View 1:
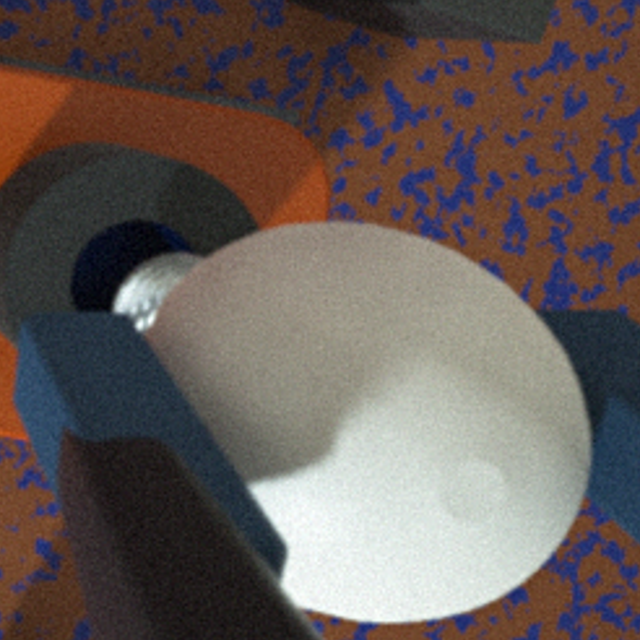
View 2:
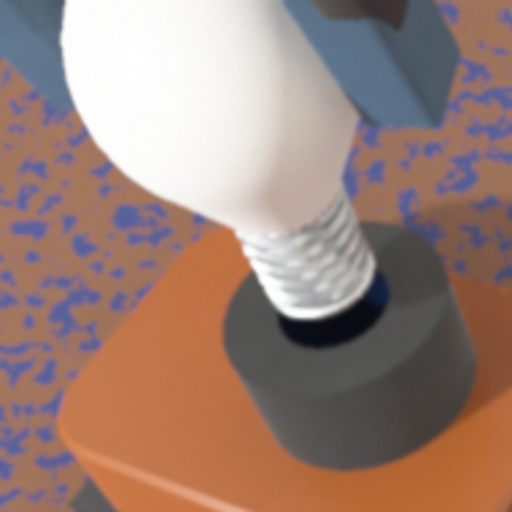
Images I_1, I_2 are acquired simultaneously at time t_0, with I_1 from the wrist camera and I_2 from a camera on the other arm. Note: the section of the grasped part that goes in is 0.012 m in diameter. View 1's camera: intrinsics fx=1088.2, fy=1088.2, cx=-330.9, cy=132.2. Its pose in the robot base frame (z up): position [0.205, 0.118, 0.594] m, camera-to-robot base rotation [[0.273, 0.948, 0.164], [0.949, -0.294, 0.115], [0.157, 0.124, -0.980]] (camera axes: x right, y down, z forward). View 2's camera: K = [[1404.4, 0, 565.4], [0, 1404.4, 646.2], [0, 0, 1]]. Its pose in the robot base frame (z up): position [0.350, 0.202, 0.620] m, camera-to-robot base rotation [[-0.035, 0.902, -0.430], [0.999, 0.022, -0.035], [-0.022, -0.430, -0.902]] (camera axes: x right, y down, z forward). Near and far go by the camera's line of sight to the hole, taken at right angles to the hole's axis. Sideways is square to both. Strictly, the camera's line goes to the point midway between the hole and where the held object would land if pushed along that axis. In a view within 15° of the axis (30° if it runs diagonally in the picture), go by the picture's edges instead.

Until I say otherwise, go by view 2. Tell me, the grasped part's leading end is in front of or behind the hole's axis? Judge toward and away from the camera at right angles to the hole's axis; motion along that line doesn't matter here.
In front
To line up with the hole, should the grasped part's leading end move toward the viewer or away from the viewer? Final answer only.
Away
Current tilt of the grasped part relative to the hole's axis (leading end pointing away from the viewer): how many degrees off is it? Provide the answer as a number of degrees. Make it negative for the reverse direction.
0.0
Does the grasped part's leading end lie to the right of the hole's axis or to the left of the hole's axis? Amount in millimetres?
0.1 mm right
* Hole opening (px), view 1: (136, 284)
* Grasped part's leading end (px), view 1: (174, 312)
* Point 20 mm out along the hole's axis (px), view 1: (232, 341)
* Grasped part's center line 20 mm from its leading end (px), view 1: (284, 379)
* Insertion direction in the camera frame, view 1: [0.04, -0.09, 1.00]
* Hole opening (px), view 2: (333, 305)
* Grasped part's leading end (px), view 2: (323, 279)
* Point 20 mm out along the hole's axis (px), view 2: (265, 160)
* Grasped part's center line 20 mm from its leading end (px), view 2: (250, 126)
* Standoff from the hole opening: 5.5 mm
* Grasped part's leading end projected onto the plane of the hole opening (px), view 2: (340, 315)
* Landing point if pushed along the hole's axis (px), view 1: (150, 299)
